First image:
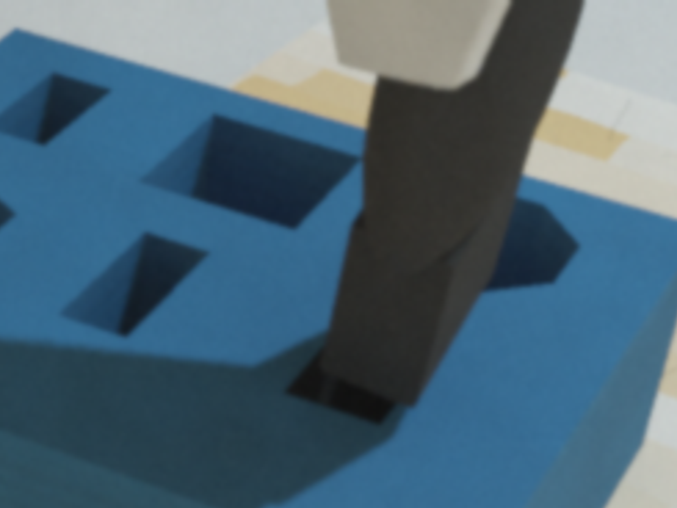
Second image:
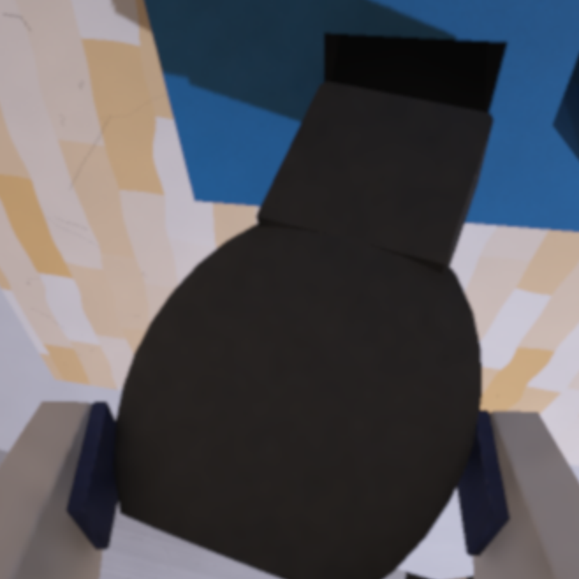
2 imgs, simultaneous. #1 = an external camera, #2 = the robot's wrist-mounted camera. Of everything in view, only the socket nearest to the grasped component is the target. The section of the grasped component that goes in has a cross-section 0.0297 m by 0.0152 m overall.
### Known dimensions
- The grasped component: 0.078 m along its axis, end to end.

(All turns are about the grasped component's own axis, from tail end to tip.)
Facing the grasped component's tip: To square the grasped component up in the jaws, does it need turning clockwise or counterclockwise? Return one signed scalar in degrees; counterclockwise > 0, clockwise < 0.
7
